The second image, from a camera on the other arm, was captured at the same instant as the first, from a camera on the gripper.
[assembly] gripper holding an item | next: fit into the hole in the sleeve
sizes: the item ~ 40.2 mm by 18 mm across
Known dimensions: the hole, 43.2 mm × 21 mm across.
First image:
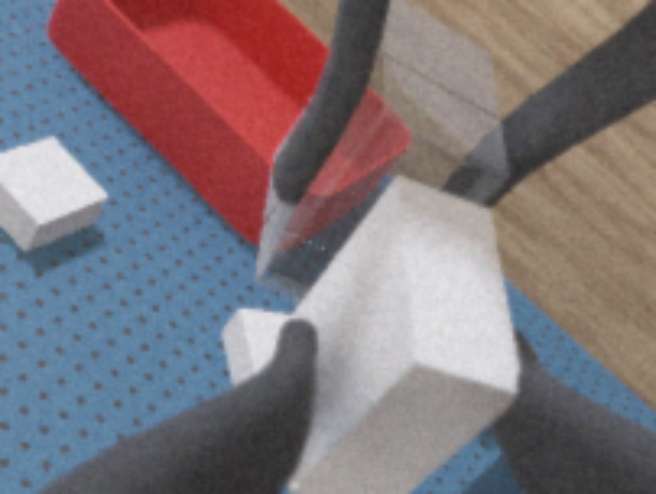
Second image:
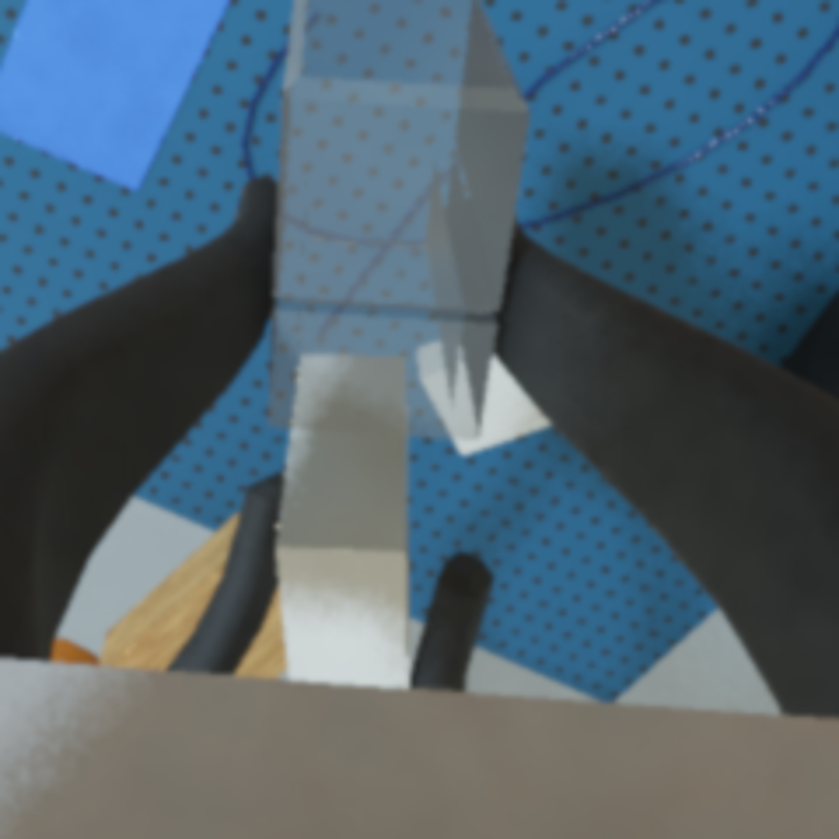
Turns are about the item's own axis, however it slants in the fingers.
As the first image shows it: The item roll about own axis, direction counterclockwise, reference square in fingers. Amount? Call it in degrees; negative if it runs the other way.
-25
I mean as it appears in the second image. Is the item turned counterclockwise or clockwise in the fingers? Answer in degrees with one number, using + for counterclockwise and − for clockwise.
25
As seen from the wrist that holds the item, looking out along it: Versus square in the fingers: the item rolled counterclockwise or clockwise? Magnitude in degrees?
25° clockwise
